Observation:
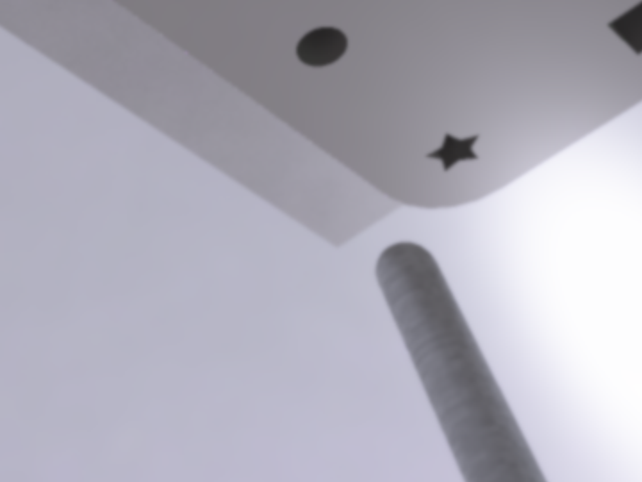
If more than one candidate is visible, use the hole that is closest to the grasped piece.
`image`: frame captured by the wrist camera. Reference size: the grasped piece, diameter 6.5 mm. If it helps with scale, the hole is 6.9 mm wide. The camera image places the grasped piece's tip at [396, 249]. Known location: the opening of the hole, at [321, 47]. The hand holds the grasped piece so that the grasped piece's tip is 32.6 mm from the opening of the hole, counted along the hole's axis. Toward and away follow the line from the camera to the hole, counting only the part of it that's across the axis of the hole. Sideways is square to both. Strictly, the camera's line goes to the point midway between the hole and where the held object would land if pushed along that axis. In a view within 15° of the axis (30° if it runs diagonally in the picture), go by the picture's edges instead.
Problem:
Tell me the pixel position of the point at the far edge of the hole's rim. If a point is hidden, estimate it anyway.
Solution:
[328, 64]

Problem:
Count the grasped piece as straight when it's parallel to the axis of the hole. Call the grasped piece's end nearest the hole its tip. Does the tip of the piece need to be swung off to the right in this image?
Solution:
Yes.

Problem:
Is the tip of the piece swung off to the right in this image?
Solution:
No.

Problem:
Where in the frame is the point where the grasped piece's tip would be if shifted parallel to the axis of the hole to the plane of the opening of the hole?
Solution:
[321, 59]

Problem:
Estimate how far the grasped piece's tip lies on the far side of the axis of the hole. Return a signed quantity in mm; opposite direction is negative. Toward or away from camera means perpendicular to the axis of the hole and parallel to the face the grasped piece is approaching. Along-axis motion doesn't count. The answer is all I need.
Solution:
2.1

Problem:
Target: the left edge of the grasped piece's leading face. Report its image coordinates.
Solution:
[383, 253]

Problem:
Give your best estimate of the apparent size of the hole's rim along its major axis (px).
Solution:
53

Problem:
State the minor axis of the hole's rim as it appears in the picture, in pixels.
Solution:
39

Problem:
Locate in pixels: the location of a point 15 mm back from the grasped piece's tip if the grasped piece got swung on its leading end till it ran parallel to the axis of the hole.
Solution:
[444, 371]

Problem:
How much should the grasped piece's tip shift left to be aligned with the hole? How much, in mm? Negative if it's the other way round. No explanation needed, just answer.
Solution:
-0.6

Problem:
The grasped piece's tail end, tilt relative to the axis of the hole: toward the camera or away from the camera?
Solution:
Away

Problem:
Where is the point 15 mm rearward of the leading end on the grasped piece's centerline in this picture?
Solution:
[453, 372]

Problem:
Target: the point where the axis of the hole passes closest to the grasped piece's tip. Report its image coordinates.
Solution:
[397, 235]

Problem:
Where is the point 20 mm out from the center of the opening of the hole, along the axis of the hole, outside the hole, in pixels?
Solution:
[364, 152]
